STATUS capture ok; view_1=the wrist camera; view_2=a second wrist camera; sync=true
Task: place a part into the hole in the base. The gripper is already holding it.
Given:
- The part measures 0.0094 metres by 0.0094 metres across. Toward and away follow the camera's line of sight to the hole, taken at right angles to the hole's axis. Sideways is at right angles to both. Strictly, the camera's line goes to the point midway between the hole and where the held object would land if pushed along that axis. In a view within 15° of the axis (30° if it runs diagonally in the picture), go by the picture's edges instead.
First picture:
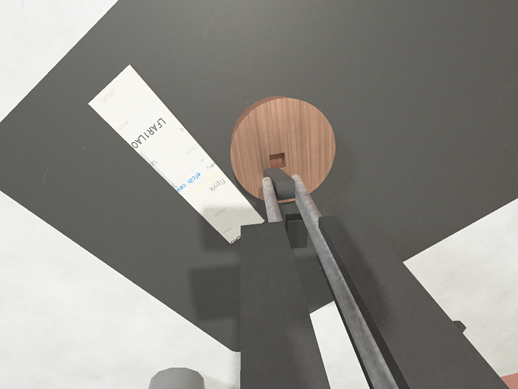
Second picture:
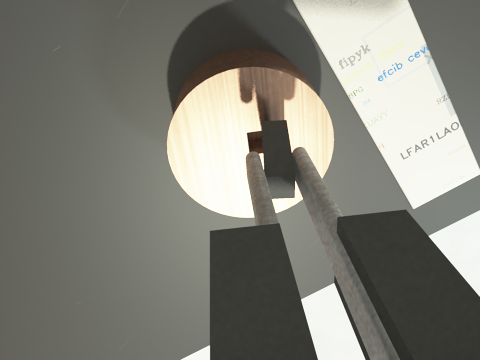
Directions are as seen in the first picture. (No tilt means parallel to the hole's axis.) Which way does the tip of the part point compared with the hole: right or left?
Left

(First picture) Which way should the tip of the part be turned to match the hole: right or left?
Right

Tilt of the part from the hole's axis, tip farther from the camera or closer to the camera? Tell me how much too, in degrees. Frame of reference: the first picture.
5° farther

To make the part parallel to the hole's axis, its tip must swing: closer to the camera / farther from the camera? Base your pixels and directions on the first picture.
closer

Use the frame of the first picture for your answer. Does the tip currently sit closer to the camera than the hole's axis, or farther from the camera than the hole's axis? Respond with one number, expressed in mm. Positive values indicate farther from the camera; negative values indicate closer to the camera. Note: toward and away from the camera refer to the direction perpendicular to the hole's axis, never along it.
+4.6

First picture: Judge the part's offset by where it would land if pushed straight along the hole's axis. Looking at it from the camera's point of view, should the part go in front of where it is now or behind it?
front

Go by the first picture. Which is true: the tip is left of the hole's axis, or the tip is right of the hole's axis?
left
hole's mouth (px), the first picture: x=277, y=161
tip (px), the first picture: x=271, y=175
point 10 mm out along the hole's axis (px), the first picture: x=280, y=166
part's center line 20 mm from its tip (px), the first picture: x=279, y=183
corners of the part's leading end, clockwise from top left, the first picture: x=263, y=169, x=278, y=167, x=279, y=181, x=265, y=183
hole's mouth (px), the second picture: x=260, y=142
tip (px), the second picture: x=274, y=131
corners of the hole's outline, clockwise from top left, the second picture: x=247, y=132, x=271, y=129, x=273, y=151, x=249, y=154
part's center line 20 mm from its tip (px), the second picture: x=277, y=161
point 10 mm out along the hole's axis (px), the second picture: x=262, y=153
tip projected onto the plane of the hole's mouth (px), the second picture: x=272, y=125
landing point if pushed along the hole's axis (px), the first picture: x=270, y=172
